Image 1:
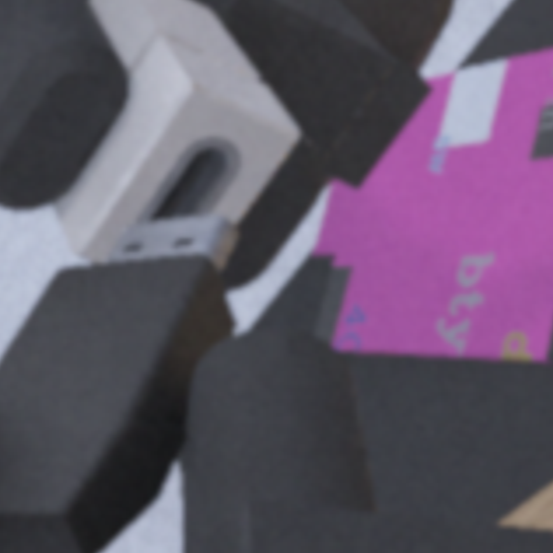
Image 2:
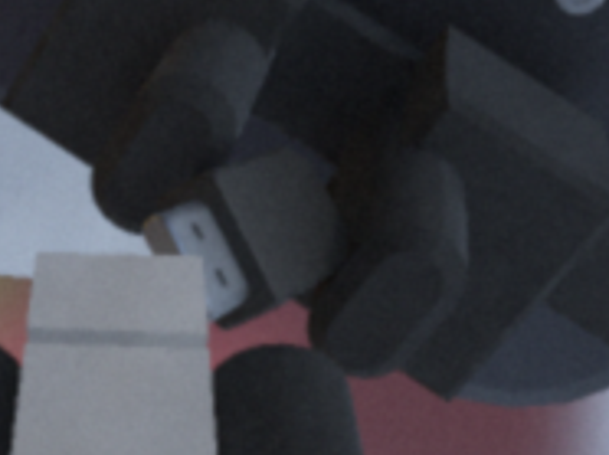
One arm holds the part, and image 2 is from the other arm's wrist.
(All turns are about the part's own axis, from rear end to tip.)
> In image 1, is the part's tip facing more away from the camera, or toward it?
away

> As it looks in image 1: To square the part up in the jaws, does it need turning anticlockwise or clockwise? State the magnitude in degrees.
clockwise, 25.1°
